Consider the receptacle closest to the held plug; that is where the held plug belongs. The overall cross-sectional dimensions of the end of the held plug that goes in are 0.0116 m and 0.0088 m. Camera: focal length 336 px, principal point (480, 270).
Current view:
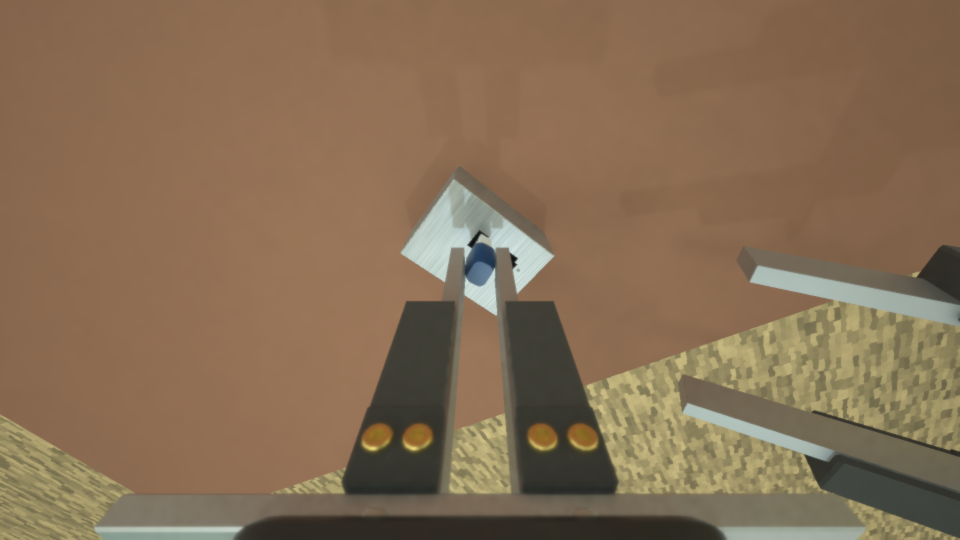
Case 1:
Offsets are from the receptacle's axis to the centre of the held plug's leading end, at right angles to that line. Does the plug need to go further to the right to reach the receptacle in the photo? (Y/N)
N
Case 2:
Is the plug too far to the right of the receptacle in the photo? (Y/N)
Y
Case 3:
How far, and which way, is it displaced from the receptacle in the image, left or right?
2 mm right
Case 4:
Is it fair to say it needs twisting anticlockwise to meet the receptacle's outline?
No
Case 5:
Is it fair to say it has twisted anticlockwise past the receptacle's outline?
Yes
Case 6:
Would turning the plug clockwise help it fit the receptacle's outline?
Yes.
